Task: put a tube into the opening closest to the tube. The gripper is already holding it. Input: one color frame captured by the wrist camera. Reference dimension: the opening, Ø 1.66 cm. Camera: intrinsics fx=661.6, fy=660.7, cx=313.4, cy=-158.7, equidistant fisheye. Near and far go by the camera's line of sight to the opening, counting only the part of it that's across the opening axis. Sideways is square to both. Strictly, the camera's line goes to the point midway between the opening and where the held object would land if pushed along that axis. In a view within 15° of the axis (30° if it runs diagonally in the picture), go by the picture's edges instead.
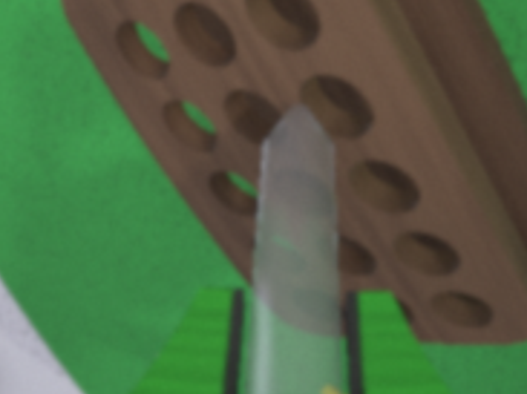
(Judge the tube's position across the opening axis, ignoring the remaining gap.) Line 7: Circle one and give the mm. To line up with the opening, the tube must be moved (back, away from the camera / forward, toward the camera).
Forward, toward the camera, 4 mm

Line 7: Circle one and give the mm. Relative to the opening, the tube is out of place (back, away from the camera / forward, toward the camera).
Back, away from the camera, 4 mm

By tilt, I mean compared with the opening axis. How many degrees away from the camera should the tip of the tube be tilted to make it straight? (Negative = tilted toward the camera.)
-13°

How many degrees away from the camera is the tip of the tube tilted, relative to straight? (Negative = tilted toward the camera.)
13°

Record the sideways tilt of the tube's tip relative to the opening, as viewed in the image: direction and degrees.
Left, 24°

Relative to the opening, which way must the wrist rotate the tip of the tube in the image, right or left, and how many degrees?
Right, 24 degrees

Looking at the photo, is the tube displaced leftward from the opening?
Yes
